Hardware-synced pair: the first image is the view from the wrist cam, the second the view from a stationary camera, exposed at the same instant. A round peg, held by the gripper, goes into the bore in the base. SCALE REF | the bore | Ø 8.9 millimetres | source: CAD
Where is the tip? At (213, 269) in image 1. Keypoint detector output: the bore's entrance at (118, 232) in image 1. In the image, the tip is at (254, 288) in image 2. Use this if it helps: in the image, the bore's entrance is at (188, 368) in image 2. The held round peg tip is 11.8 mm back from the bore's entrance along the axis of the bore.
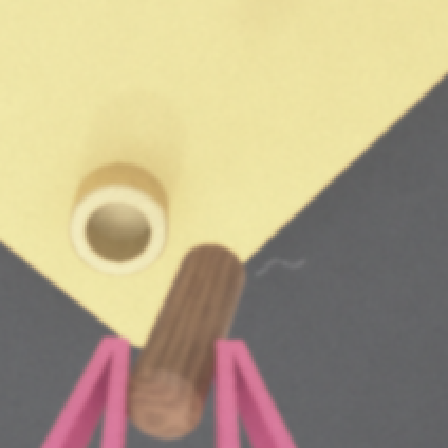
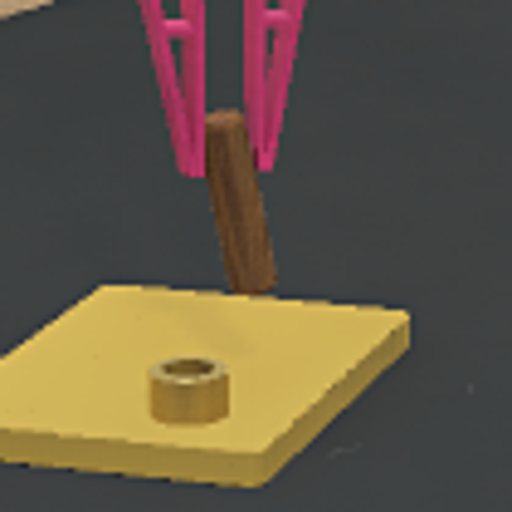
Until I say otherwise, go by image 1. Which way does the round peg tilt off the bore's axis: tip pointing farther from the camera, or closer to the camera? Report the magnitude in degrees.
1° closer

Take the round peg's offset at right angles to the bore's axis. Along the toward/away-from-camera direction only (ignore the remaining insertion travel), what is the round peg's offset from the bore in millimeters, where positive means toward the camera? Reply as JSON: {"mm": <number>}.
{"mm": 1.3}

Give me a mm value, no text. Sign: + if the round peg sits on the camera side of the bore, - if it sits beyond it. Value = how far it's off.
1.3

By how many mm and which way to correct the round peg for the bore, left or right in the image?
12.2 mm left

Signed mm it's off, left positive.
-12.2 mm

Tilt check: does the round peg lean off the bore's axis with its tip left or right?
right

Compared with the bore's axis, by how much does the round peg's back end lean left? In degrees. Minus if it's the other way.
11
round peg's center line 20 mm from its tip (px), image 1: (180, 354)
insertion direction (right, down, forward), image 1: [0.03, -0.49, 0.87]
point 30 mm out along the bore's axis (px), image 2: (185, 191)
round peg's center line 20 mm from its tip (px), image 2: (231, 176)
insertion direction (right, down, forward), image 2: [-0.01, 0.97, 0.25]
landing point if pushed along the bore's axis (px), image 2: (255, 356)
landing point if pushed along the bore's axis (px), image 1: (211, 227)

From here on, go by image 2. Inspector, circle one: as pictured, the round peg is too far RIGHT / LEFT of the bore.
Right

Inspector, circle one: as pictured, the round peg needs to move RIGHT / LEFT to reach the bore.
Left
